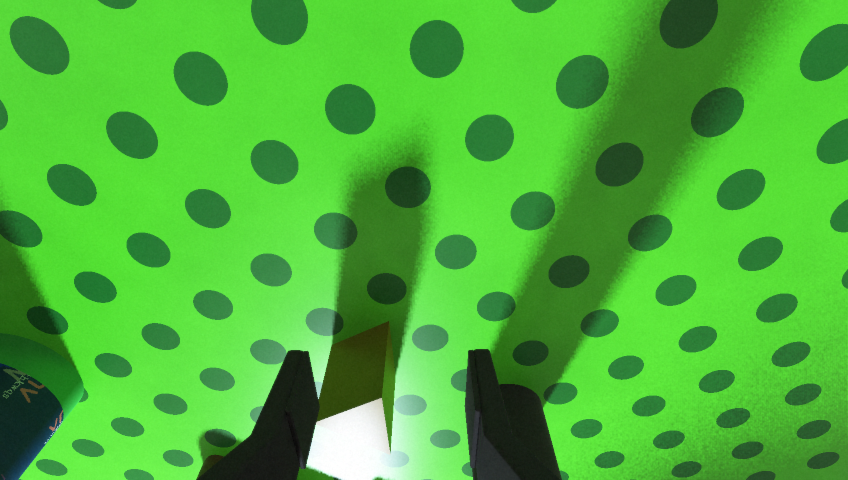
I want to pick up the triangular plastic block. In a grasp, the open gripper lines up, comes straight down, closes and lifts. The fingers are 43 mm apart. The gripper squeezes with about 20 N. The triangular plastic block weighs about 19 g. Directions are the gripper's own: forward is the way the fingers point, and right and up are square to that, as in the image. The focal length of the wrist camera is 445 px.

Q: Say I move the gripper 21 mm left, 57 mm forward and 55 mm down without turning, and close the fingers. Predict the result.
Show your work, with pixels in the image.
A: Open fingertips: [311, 363] and [405, 362]
Their height above the table: 7 mm
Way in: clear.
The fingers overlap it by 35 mm from their tips.
Width at the pads: 27 mm
Once gripped, the pads press on it head-on.
Weight: about 19 g
Center of mass: [367, 383], 3 mm horizontally from the middle of where it's gripped
The pads can hold that.
Answer: It's held firmly, and lifts cleanly.

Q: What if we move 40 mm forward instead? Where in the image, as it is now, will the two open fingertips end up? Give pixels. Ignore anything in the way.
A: [337, 291] and [457, 291]

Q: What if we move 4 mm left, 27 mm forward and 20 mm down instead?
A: [326, 357] and [446, 356]

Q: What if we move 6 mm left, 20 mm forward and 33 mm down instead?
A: [321, 397] and [440, 396]

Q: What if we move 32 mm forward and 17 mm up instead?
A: [327, 264] and [460, 264]

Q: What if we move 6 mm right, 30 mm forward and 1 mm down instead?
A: [349, 311] and [475, 310]

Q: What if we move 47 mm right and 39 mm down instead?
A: [473, 458] and [603, 458]

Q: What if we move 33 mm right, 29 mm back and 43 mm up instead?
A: [432, 342] and [675, 341]

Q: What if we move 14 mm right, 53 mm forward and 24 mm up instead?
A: [375, 215] and [495, 215]
